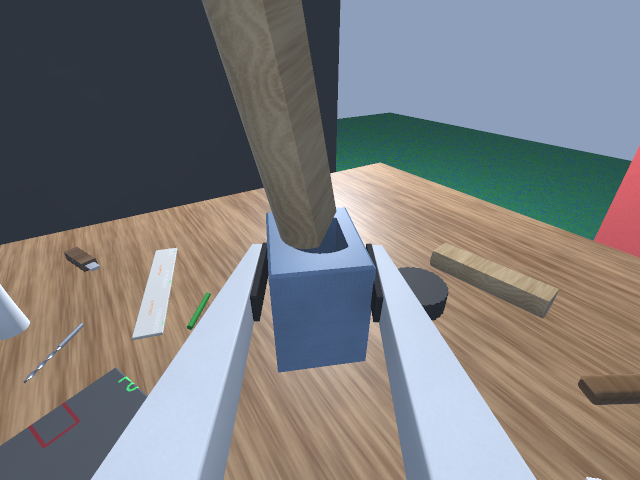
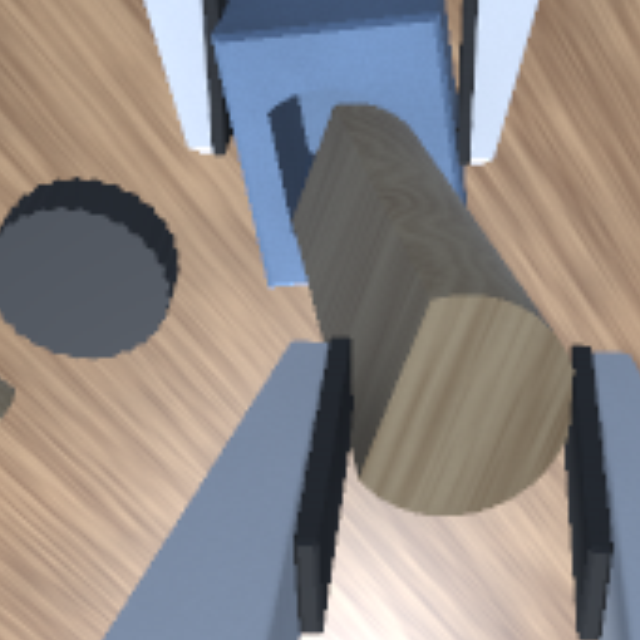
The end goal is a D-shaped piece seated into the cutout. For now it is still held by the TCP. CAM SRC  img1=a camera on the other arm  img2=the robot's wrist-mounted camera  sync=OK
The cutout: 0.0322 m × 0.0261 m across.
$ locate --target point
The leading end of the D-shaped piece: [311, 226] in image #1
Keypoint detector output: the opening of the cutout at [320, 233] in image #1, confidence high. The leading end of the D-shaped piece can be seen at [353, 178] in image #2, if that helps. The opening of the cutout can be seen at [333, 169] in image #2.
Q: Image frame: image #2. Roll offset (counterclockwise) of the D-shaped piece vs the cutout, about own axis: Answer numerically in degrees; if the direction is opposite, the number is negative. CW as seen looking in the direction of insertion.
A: -29
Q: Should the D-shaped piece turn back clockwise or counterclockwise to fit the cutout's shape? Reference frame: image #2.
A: counterclockwise
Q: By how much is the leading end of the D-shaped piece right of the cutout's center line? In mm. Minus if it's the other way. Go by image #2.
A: 4
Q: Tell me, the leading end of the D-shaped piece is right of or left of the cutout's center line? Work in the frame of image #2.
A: Right
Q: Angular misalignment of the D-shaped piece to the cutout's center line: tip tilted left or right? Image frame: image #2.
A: Left
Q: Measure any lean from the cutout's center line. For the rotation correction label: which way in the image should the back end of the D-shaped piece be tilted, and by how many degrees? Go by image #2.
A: Left, 8°
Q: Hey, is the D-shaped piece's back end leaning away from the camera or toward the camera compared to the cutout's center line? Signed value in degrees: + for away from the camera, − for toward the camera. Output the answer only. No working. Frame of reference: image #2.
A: -11
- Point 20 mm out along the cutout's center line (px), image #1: [320, 191]
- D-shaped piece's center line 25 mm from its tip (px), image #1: [299, 176]
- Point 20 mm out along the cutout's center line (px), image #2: [326, 219]
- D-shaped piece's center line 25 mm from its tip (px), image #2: [371, 217]
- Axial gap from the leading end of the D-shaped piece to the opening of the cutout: 4 mm
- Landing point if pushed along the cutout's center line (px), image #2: [354, 169]
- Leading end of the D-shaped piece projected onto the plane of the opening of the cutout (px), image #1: [311, 233]
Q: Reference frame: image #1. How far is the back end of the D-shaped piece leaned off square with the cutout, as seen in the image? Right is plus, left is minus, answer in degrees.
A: -10°
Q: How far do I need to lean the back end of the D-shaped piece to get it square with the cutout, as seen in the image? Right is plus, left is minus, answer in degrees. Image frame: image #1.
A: 10°
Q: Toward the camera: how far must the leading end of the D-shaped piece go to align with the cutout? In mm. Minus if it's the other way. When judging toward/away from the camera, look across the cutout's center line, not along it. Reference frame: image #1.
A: 0
